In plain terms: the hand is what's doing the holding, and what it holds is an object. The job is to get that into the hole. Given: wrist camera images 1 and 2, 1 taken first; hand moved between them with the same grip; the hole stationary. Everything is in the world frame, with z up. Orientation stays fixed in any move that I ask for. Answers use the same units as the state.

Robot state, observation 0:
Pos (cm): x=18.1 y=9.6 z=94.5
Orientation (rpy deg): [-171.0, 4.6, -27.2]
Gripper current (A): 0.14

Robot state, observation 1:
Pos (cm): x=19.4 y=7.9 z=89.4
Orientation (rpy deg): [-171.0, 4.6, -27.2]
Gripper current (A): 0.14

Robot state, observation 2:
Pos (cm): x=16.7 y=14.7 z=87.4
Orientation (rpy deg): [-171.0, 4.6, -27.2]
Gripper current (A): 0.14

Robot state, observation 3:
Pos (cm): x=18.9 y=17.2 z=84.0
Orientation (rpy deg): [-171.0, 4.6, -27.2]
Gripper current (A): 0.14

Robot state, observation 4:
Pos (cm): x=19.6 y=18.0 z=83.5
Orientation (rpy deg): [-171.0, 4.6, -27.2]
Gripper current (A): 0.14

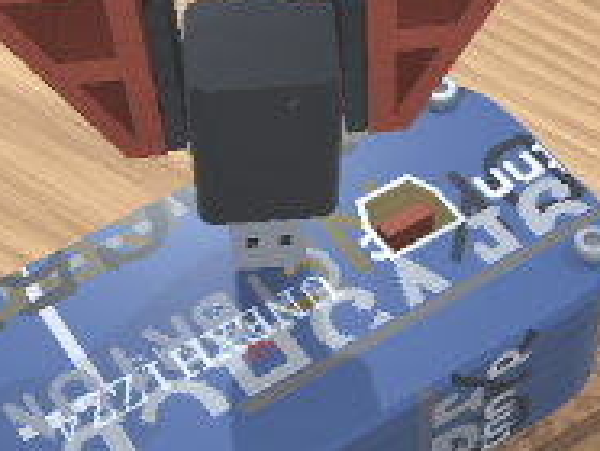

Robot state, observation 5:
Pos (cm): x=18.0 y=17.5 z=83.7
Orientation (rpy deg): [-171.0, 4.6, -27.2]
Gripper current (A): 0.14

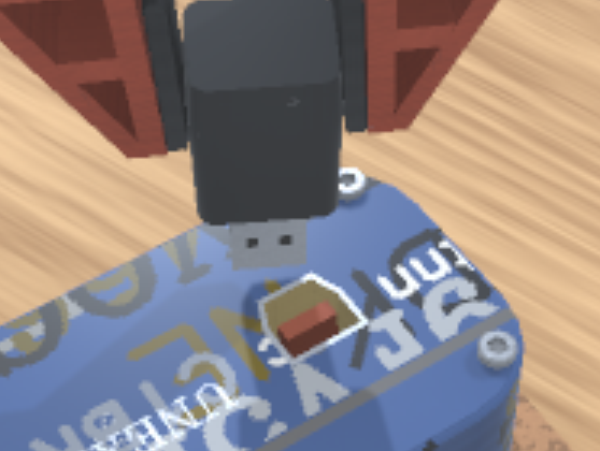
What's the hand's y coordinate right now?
17.5
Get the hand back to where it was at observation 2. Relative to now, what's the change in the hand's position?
x=-1.3 y=-2.8 z=3.7
